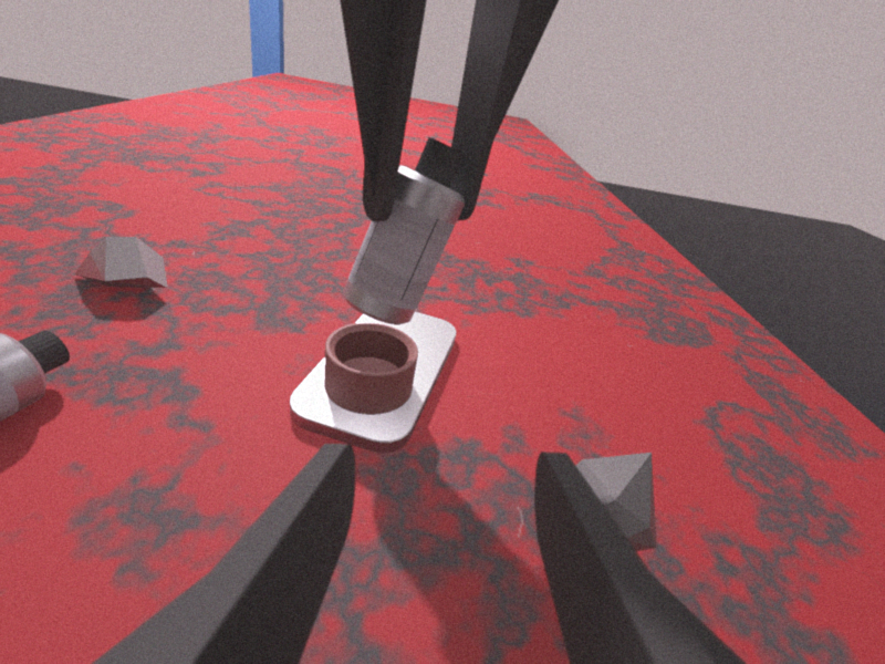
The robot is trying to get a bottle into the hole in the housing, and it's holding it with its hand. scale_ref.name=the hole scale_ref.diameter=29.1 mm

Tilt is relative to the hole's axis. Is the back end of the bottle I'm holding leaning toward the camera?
No.

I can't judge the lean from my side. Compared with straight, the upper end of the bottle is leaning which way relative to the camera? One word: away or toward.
away

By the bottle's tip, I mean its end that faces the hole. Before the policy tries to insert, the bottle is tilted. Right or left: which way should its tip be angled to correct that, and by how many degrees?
Right, 17 degrees
